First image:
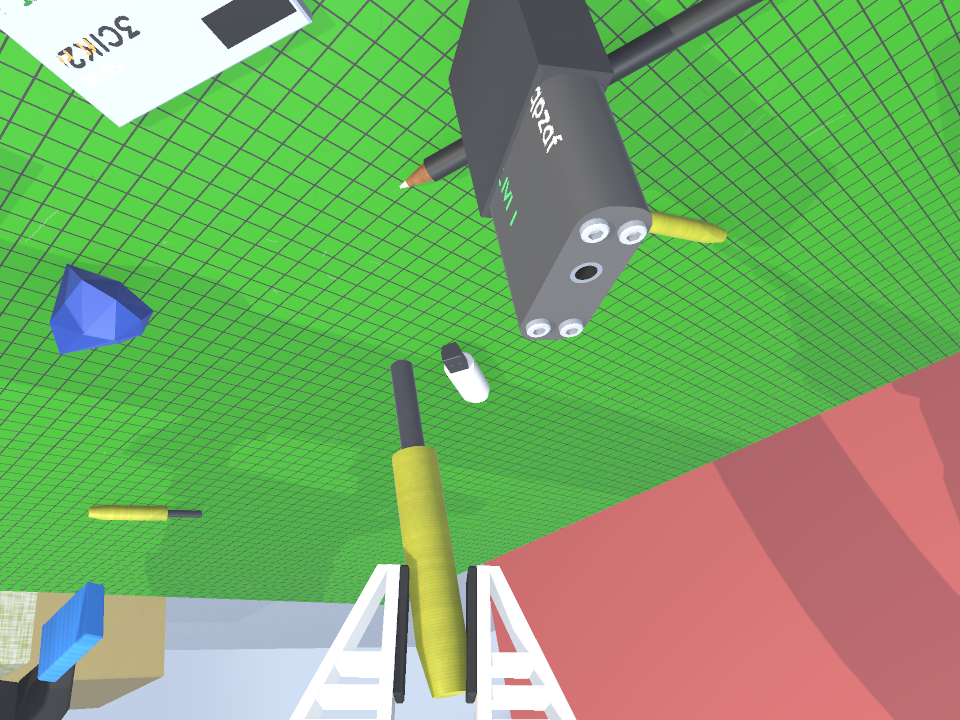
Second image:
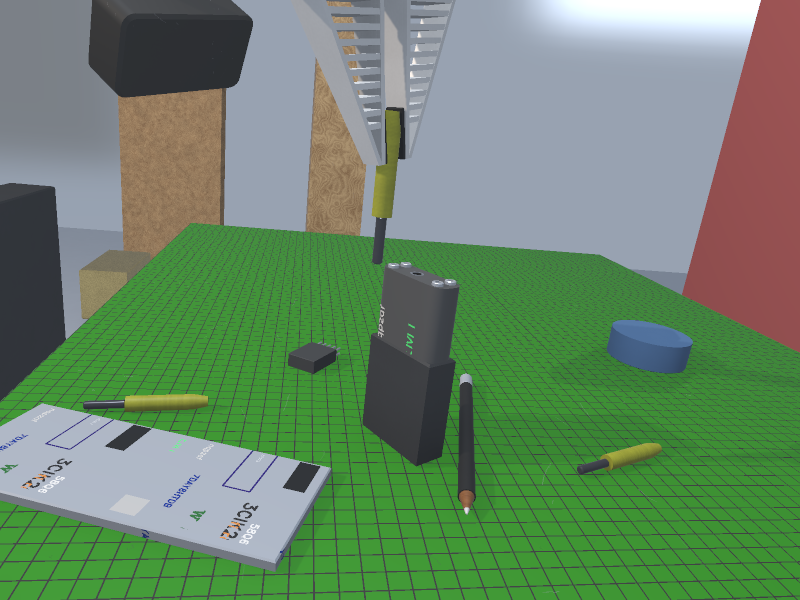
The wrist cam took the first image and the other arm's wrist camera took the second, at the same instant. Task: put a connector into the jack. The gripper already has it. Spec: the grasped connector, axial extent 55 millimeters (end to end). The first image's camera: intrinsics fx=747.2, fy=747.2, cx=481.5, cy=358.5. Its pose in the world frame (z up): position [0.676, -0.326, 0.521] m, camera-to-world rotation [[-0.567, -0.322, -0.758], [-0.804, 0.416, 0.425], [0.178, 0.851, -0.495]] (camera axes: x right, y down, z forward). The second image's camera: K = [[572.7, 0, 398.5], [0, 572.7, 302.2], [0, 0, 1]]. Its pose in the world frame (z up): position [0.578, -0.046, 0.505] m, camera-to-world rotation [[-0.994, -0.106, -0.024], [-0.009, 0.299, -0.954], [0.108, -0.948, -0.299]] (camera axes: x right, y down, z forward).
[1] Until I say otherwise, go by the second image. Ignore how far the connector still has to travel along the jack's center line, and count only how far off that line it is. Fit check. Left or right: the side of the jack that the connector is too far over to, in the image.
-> Left
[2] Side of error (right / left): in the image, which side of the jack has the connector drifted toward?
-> Left
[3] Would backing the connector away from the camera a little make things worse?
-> No
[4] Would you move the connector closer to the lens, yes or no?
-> No
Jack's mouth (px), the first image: [586, 272]
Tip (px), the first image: [400, 363]
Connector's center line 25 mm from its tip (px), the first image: [420, 495]
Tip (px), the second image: [377, 263]
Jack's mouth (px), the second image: [417, 273]
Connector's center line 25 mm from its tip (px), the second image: [383, 197]
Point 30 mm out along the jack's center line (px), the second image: [425, 205]
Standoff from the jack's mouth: 10.5 mm
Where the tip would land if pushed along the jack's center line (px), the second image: [374, 289]
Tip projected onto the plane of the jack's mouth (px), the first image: [393, 315]
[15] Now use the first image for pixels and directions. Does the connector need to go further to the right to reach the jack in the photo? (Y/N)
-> Y
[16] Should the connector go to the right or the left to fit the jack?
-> It should go to the right.
